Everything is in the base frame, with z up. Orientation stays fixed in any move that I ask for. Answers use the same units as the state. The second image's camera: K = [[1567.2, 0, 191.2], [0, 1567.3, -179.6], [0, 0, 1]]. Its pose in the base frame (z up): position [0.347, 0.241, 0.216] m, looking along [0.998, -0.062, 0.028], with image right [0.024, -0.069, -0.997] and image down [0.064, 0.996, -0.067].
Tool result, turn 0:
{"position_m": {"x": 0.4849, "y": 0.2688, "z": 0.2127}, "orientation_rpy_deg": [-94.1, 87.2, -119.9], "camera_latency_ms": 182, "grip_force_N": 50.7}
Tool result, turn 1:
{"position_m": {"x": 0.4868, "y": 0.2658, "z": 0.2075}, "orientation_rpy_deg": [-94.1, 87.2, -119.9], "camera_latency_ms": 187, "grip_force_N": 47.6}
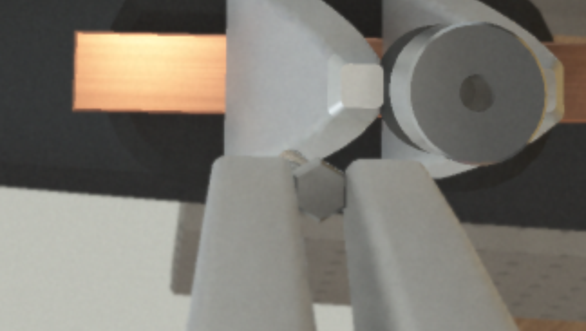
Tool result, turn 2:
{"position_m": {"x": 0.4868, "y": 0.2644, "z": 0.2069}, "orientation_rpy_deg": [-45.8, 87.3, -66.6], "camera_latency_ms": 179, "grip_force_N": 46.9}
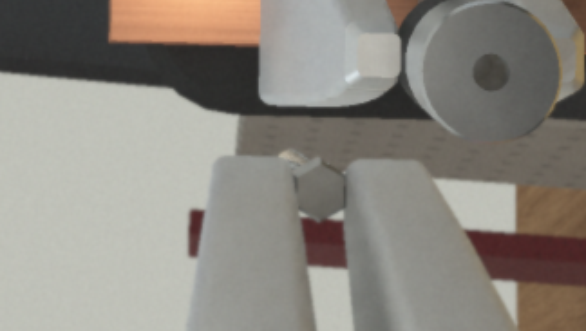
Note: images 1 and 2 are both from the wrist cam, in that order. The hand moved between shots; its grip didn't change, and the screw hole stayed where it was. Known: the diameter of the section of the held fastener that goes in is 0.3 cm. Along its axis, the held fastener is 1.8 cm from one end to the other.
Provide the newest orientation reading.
[-45.8, 87.3, -66.6]

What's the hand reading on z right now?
0.2069 m

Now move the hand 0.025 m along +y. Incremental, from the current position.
{"x": 0.0000, "y": 0.0250, "z": 0.0000}
